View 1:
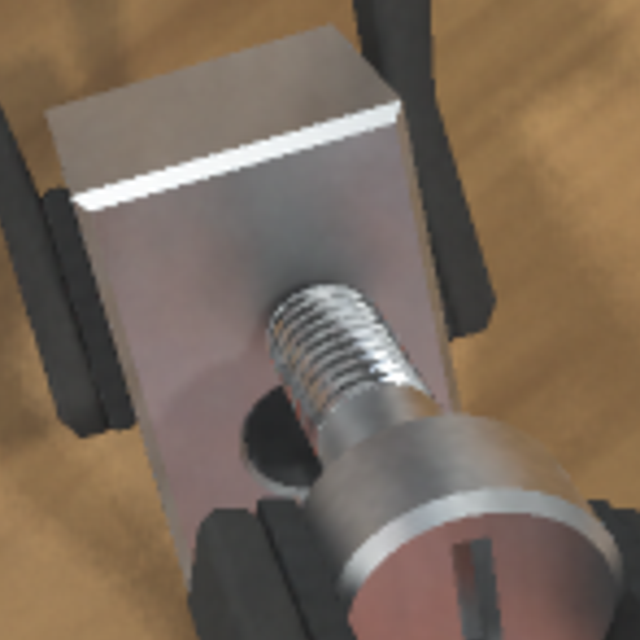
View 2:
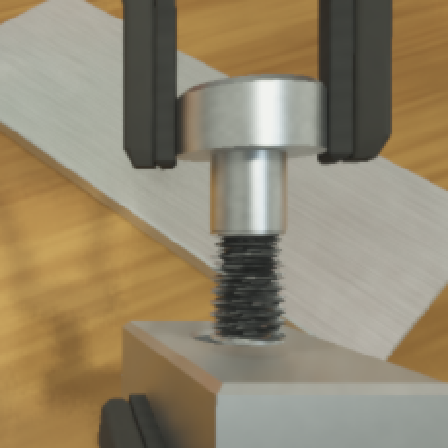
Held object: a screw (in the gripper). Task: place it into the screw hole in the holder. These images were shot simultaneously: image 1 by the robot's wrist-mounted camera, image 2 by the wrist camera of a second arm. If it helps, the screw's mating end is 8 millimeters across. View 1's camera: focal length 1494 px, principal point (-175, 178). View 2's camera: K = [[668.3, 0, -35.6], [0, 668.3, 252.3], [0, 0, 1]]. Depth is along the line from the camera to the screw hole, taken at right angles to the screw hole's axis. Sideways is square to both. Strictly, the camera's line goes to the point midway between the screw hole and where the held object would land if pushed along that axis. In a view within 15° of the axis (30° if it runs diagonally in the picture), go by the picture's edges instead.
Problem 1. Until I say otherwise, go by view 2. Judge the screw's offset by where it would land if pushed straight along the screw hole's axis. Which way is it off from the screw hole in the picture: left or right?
Right

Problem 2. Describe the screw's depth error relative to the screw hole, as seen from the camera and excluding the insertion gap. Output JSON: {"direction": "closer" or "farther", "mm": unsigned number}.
{"direction": "closer", "mm": 9.4}

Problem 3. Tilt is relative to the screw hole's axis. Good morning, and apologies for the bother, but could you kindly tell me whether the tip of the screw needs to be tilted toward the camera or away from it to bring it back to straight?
Away
